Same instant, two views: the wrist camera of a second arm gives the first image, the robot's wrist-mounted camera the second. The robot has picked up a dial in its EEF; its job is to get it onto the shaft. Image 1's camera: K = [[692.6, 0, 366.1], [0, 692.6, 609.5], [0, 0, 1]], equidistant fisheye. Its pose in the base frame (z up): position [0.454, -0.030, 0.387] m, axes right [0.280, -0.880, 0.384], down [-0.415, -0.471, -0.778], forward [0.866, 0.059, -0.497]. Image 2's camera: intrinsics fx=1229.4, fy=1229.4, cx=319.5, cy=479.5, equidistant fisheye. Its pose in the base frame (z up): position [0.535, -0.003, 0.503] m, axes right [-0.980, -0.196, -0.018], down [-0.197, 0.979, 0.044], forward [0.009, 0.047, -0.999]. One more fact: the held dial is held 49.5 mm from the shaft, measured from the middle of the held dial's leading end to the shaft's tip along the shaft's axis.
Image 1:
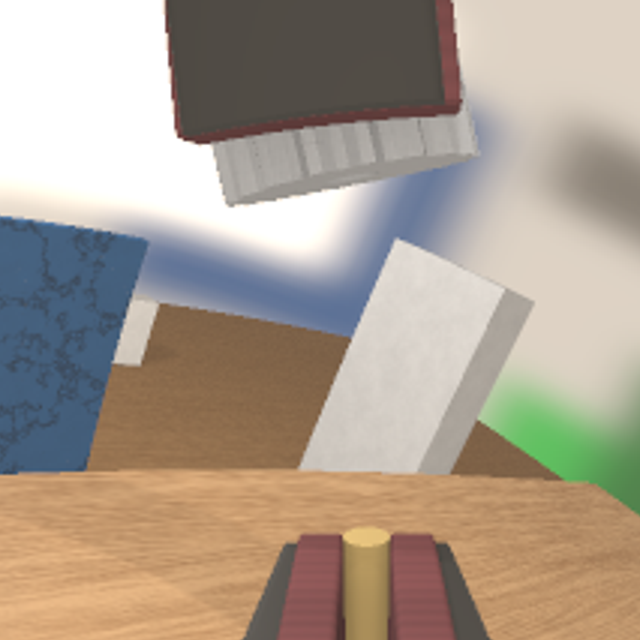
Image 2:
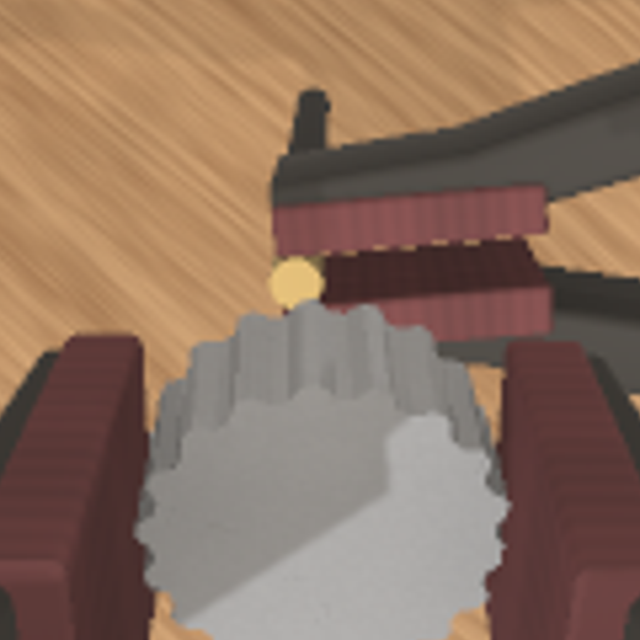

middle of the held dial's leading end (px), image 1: x=352, y=177
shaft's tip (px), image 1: x=366, y=536
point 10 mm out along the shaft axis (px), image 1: x=366, y=470
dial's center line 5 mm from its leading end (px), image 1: x=343, y=139
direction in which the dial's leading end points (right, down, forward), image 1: [0.20, 0.84, 0.51]
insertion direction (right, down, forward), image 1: [0.00, 0.86, 0.51]
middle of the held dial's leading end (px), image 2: x=319, y=449
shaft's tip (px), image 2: x=295, y=284
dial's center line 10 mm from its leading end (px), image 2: x=323, y=517
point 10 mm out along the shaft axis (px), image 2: x=293, y=307
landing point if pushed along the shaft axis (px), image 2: x=322, y=294
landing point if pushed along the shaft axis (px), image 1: x=354, y=546
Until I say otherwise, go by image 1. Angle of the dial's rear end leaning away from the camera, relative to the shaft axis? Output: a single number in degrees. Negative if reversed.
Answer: -1
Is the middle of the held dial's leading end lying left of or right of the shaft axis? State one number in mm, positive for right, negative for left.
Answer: -1.7
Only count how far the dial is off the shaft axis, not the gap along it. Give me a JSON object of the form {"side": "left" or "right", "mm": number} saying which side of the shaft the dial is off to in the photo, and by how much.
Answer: {"side": "left", "mm": 1.7}
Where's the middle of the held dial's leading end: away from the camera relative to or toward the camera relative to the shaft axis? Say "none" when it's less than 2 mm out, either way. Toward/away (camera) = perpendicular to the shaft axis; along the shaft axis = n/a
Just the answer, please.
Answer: toward
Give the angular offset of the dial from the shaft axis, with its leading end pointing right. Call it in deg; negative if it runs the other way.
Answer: +12
